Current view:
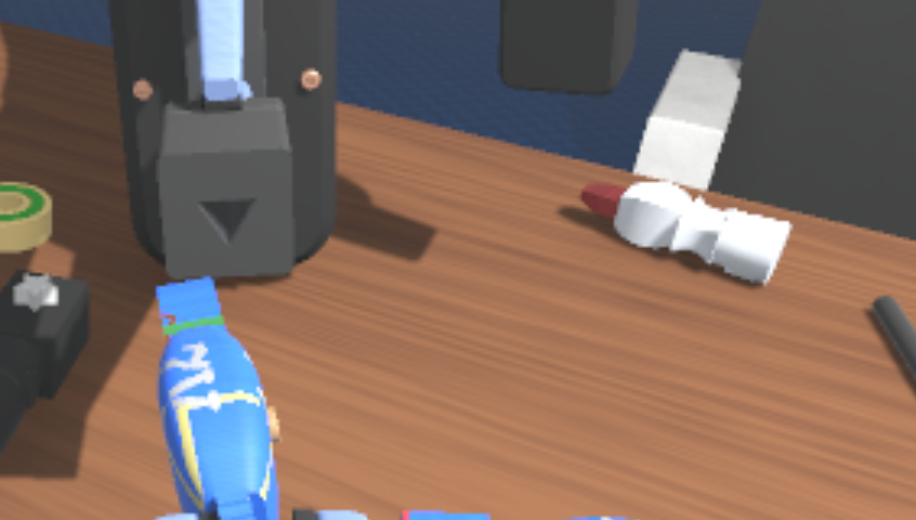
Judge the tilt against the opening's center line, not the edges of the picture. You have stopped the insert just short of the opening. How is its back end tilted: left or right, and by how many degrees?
Right, 8°

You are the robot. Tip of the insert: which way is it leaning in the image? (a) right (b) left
b

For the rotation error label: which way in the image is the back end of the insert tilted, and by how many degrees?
Right, 8°

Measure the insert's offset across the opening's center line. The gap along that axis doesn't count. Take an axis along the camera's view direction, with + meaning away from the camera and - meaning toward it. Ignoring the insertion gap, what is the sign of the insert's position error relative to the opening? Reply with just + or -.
+

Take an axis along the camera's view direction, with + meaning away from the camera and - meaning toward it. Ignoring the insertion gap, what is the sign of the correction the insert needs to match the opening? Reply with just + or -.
-

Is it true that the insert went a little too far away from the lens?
Yes

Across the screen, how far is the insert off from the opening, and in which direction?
6 mm to the left

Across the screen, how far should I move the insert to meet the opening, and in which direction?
6 mm to the right
